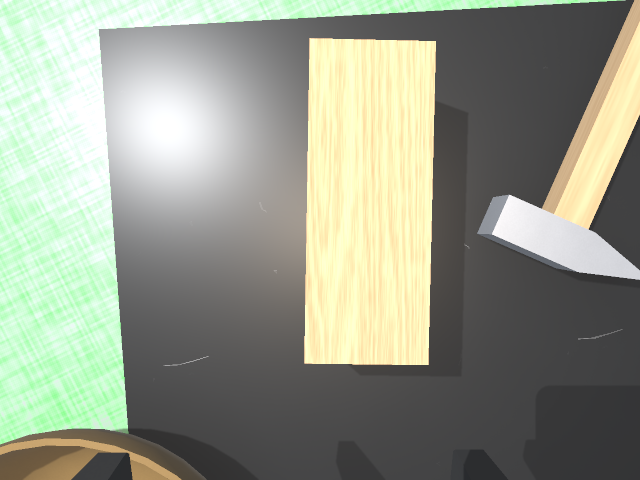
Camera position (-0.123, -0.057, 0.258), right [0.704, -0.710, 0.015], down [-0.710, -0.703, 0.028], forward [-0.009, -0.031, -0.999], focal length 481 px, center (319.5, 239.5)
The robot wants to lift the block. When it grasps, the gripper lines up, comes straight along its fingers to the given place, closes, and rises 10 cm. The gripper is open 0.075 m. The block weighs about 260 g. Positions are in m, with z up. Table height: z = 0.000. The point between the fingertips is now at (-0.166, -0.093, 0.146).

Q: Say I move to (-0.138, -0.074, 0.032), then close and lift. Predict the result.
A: A finger hits the block on the way in.

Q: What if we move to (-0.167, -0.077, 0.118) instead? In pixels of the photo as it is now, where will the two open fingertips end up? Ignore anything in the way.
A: (128, 383) and (385, 381)
